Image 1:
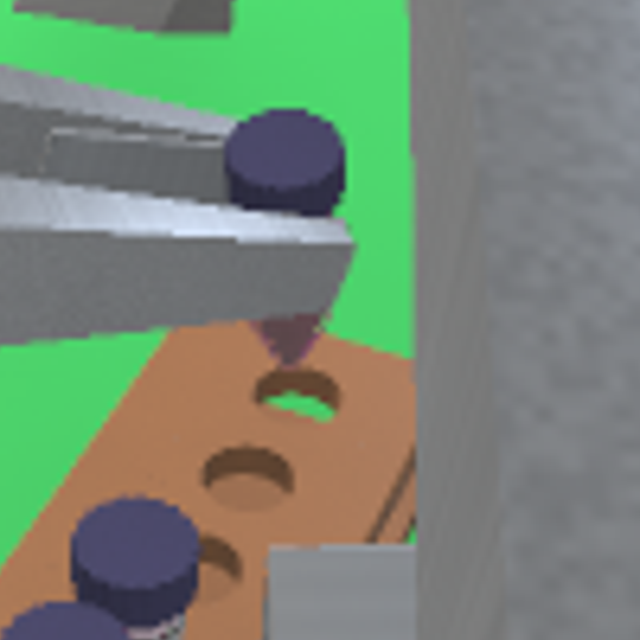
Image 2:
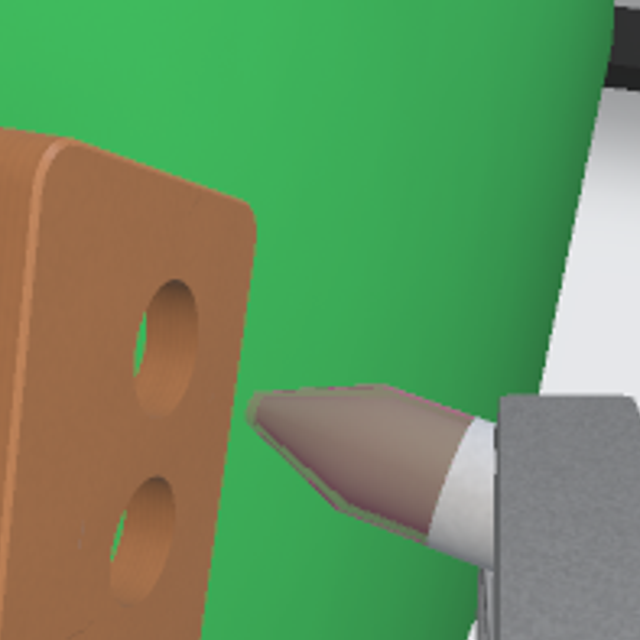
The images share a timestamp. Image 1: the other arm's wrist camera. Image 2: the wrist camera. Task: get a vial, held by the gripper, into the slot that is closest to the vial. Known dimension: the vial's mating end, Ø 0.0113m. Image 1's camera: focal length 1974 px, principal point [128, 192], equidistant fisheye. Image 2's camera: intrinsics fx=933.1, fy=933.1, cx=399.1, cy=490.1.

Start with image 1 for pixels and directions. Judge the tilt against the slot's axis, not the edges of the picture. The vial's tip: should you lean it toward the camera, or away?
toward
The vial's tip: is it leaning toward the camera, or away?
away
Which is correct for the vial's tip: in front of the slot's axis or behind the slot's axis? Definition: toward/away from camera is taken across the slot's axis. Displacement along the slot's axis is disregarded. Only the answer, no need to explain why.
In front
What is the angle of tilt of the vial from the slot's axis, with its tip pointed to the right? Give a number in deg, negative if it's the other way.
3.9
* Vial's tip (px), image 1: [289, 362]
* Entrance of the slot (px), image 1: [297, 396]
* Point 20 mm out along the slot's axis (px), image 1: [307, 280]
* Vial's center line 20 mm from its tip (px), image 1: [287, 254]
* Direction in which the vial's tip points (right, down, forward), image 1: [0.07, 0.73, 0.68]
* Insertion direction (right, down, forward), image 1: [-0.01, 0.81, 0.59]
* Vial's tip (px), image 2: [252, 407]
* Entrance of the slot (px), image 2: [168, 350]
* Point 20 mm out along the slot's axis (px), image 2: [389, 394]
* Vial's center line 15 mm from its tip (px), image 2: [414, 468]
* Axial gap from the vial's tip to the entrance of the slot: 8 mm
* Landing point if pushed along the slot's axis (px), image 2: [161, 388]
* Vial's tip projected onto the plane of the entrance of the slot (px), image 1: [285, 410]
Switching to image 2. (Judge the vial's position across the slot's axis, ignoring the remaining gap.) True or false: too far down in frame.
True
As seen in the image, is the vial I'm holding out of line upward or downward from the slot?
downward
